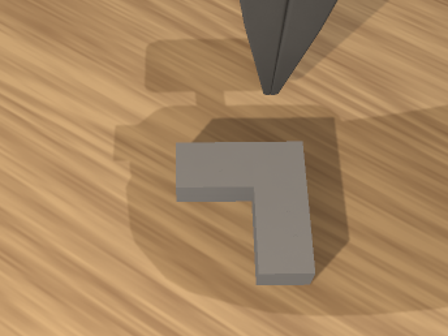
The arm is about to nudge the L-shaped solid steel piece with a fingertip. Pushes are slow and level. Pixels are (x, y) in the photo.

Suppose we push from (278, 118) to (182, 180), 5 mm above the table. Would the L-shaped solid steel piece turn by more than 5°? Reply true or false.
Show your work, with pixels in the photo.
In the photo, it goes mostly left.
The center of mass is at (256, 197).
The push's line passes above the center of mass.
Pushing left, above the center of mass, turns it counterclockwise.
Answer: true
